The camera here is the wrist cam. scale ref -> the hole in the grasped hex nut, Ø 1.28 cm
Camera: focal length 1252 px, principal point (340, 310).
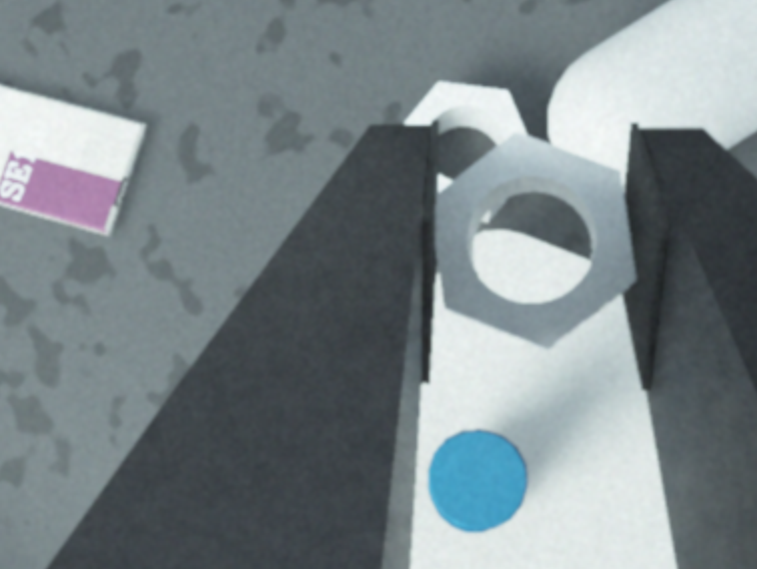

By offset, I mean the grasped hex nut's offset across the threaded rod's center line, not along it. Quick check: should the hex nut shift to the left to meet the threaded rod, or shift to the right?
It should shift to the left.
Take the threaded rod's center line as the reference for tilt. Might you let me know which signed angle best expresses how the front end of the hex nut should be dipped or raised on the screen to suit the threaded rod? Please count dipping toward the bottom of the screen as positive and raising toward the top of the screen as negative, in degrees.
+7°
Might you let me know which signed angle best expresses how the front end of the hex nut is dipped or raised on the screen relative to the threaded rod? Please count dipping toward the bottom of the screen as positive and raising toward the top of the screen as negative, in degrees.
-7°
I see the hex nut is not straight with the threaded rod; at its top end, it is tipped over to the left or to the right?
It is tipped to the left.
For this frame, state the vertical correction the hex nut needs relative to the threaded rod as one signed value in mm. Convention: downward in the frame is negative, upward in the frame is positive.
-24.0 mm
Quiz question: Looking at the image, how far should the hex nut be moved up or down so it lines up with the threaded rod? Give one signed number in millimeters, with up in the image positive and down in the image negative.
-24.0 mm
